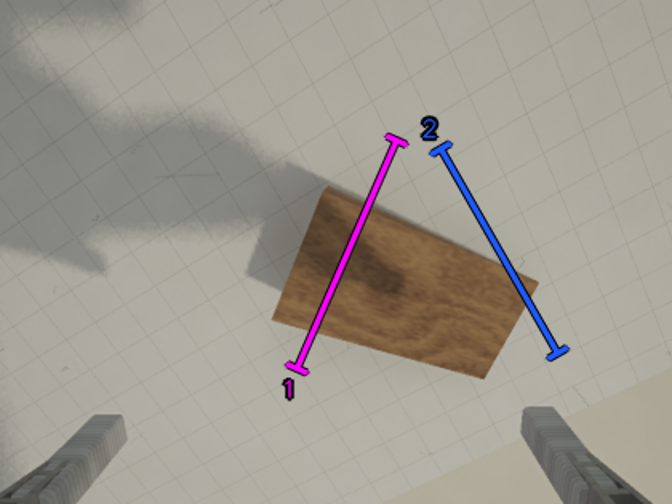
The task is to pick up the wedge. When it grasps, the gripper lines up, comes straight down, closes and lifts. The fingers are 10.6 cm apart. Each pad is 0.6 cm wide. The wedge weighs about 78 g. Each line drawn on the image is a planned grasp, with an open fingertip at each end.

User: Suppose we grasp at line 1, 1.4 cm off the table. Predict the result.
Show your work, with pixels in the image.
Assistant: Open fingertips: [297, 368] and [396, 140]
Way in: clear.
The fingers overlap it by 2.5 cm from their tips.
Width at the pads: 5.1 cm
Once gripped, the pads press on it head-on.
Weight: about 78 g
Center of mass: [381, 281], 1.8 cm horizontally from the middle of where it's gripped
The pads can hold that.
Answer: It's held firmly, and lifts cleanly.
